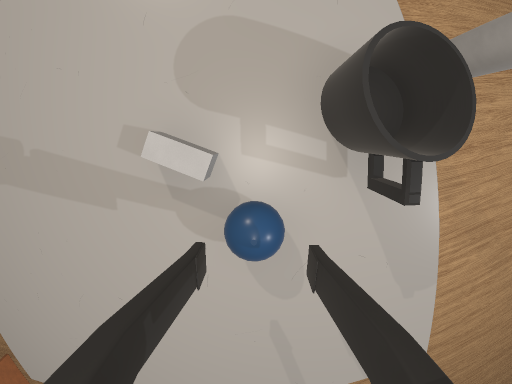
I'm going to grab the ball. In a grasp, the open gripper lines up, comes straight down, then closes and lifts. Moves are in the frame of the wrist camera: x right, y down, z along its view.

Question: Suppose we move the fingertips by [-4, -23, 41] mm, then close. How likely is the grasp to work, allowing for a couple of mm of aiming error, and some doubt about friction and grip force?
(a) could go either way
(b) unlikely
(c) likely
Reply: c

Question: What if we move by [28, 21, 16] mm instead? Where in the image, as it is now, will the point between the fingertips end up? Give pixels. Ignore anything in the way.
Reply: [298, 282]
